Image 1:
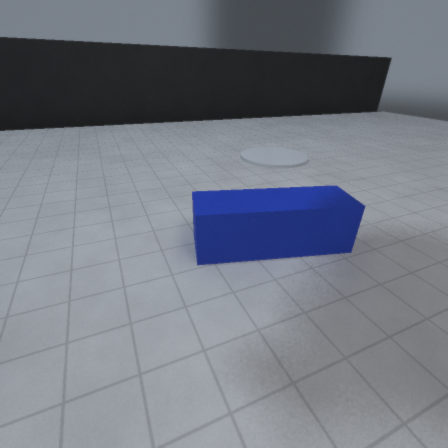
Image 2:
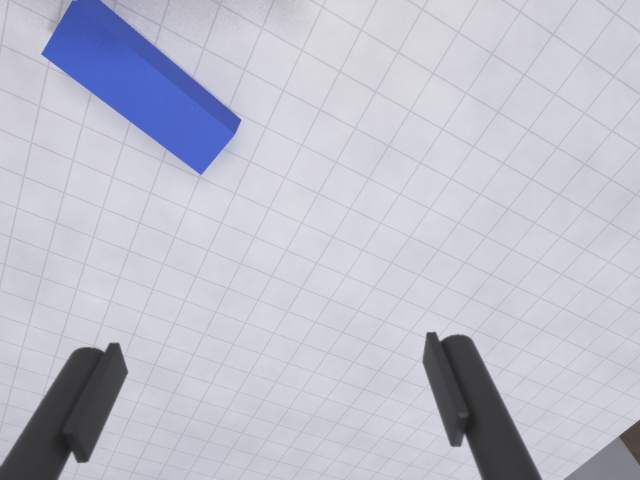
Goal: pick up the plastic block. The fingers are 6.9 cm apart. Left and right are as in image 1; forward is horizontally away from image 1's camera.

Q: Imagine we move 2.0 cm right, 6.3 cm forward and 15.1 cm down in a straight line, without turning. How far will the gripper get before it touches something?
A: All the way
